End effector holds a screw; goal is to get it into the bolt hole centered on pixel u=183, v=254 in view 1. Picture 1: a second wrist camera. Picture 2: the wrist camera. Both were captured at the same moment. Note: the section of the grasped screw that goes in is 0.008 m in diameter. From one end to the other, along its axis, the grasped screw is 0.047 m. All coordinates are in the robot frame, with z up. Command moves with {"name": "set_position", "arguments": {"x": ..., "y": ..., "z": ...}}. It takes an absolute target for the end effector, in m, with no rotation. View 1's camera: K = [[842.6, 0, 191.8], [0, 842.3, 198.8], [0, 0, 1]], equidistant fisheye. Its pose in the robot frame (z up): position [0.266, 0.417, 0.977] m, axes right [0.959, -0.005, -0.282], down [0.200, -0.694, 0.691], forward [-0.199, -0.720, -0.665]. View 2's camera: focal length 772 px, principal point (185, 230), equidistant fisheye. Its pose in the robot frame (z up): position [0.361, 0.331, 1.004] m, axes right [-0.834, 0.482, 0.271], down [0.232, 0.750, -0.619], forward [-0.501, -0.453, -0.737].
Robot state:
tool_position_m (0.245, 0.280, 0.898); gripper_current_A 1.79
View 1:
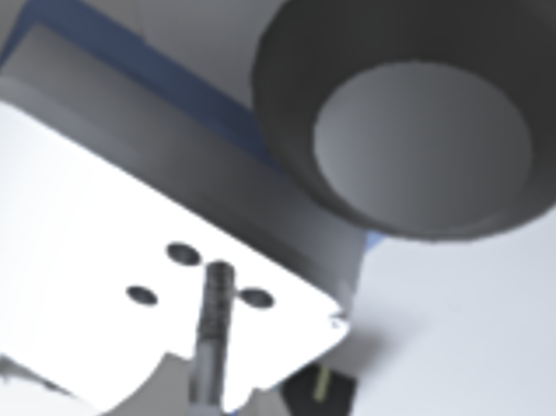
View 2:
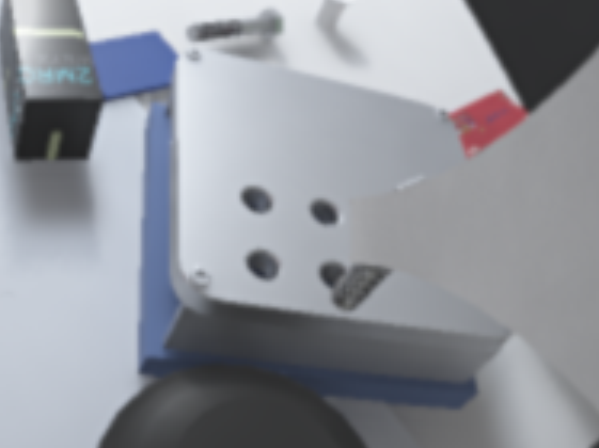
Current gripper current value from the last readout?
1.79 A
